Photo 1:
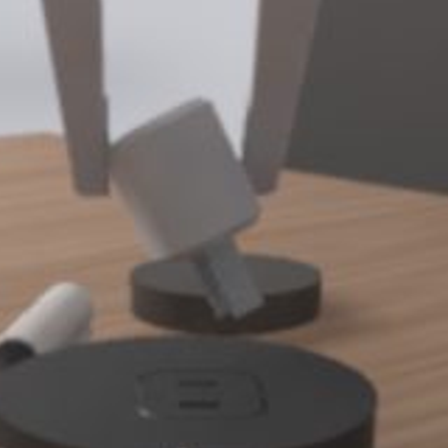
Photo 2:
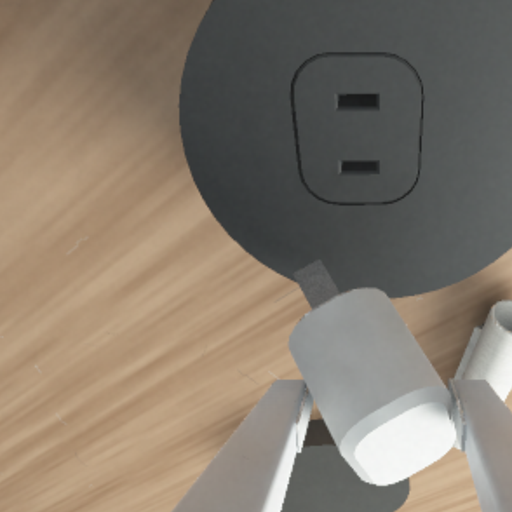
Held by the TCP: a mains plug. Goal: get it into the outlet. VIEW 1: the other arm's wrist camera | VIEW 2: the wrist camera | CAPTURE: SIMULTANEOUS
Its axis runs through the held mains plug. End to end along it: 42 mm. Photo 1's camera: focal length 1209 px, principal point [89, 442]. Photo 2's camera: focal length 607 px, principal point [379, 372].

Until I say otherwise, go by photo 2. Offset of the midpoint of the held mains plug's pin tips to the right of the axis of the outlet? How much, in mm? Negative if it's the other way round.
-5.8

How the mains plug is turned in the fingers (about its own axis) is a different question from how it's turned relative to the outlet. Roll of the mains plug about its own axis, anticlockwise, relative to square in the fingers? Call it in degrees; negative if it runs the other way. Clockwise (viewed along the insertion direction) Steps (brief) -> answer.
Across its tip, its midline runs from [303, 292] to [329, 277]
Square in the fingers, that would run from [302, 289] to [329, 279]
So it's rolled about 13° anticlockwise
=> 13

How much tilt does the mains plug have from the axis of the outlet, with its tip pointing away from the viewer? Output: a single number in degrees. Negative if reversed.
-5

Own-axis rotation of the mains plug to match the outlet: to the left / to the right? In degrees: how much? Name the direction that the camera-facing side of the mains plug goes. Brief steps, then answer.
Across its tip, its midline runs from [303, 292] to [329, 277]
Matched to the outlet, that would run from [302, 289] to [329, 280]
So it's rolled about 15° to the left
=> right, 15°

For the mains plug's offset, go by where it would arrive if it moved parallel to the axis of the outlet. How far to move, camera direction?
30.1 mm toward the camera.

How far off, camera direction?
30.1 mm too far from the camera.

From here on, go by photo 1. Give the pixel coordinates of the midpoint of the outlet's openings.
[199, 393]

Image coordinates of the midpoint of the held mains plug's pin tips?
[241, 312]

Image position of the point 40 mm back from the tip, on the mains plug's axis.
[156, 134]

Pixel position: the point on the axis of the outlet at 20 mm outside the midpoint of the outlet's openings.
[201, 288]

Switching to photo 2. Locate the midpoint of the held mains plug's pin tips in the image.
[316, 284]

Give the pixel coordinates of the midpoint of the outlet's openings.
[358, 136]

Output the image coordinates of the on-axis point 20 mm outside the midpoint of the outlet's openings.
[355, 195]

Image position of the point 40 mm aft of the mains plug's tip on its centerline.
[401, 436]

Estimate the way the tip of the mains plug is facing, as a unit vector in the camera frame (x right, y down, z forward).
[-0.44, -0.75, 0.49]

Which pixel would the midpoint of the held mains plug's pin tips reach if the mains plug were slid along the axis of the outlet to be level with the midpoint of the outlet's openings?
[318, 261]

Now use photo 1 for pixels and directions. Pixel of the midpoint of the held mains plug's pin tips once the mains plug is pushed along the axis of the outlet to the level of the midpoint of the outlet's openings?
[240, 349]

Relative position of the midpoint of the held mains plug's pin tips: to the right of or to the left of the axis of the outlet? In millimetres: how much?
right, 7.7 mm

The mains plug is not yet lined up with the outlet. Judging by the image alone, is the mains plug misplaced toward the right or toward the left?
Toward the right
